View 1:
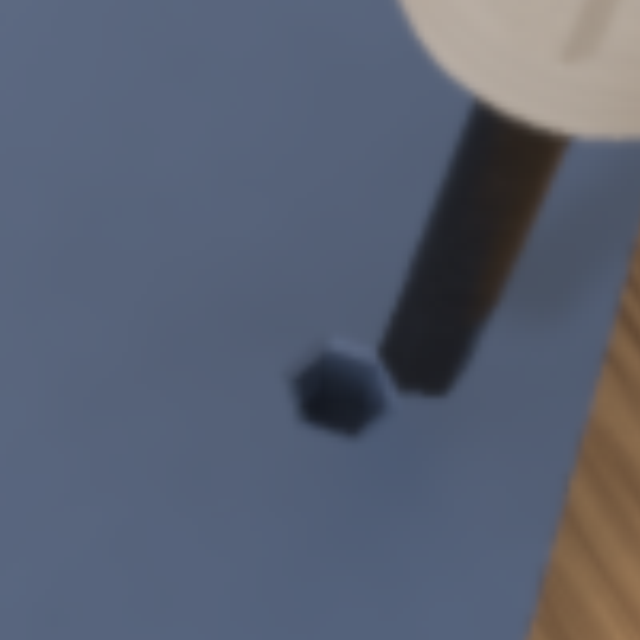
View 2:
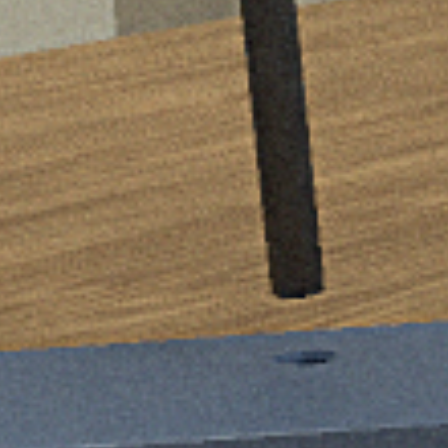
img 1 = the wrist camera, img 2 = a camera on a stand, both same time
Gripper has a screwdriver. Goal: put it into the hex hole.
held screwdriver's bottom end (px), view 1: [421, 362]
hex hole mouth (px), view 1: [342, 388]
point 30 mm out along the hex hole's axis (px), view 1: [409, 169]
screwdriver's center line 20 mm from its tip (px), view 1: [488, 201]
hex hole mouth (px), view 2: [307, 357]
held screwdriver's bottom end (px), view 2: [298, 295]
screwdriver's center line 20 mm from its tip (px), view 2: [280, 120]
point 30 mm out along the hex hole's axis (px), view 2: [301, 92]
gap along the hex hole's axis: 6 mm
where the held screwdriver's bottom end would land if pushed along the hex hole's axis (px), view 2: [299, 350]
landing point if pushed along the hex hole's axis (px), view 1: [406, 405]

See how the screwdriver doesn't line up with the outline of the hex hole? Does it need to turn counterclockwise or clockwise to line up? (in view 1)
clockwise

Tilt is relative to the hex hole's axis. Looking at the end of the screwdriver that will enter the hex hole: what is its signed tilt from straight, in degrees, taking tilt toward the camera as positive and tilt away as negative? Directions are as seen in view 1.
4°

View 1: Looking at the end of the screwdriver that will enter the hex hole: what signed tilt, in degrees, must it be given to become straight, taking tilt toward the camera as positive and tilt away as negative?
-4°

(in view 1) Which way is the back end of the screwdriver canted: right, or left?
It's canted right.
